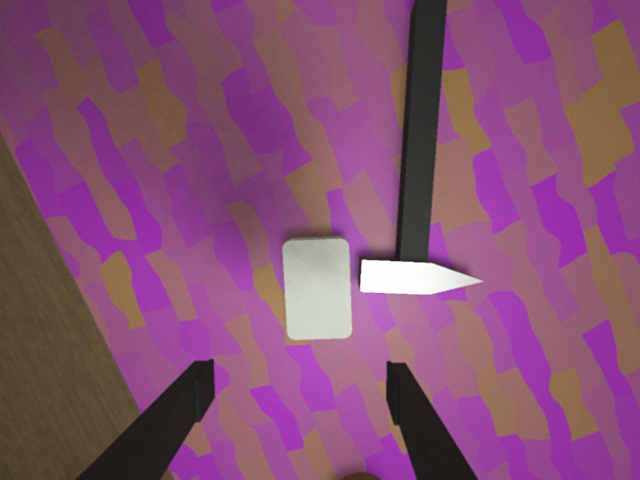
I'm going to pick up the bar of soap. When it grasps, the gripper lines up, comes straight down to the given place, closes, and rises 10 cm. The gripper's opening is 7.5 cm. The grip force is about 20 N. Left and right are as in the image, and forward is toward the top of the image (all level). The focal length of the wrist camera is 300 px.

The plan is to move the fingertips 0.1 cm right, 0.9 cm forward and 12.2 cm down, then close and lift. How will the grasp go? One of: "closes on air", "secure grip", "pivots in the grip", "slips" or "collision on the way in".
closes on air

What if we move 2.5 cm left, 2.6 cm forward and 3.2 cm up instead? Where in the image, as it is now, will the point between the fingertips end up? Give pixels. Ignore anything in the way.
(213, 356)

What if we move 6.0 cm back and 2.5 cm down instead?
(304, 459)
